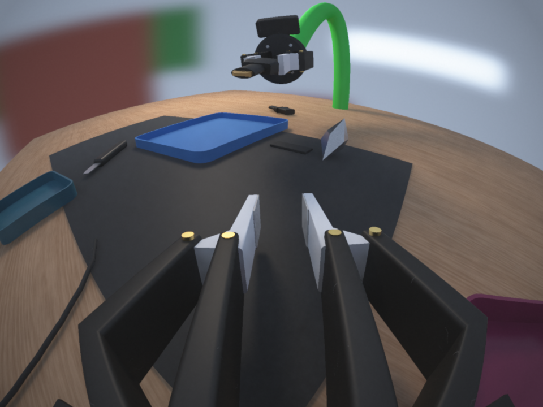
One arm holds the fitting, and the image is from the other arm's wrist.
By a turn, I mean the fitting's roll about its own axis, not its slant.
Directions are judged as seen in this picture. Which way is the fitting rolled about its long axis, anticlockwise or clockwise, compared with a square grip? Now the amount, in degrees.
9° clockwise
